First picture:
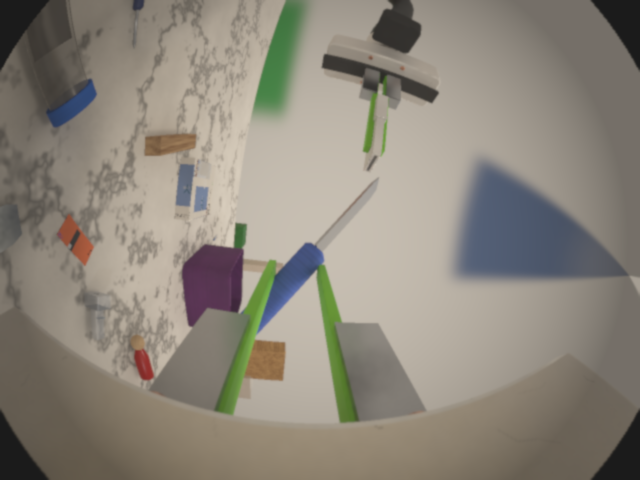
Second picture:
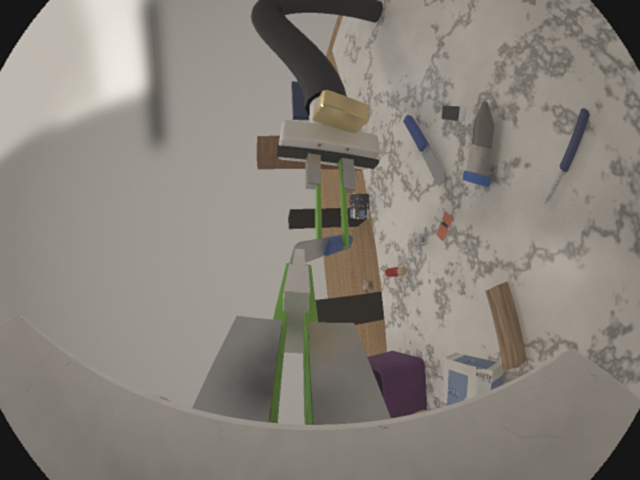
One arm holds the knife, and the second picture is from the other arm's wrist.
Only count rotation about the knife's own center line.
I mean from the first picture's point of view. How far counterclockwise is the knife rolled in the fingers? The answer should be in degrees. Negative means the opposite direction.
15
